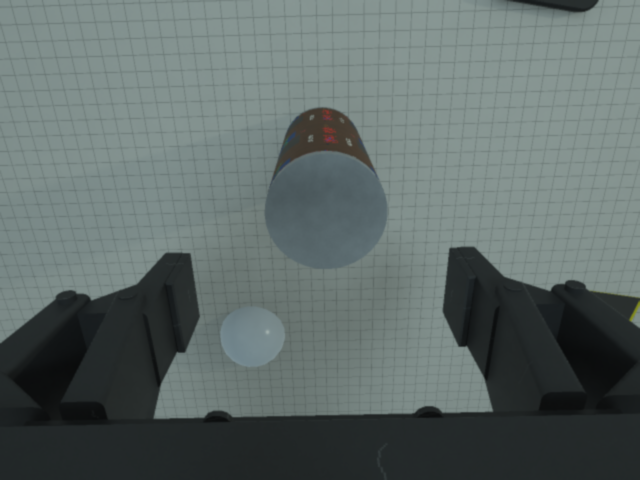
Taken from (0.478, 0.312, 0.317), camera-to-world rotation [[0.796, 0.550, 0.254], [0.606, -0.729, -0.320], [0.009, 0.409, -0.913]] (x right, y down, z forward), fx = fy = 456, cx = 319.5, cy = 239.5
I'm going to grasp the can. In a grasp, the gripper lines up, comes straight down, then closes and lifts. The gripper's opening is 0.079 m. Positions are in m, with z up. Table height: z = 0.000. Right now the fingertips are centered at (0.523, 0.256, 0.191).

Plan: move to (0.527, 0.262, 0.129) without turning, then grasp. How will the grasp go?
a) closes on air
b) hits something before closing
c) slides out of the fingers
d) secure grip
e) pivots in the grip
d
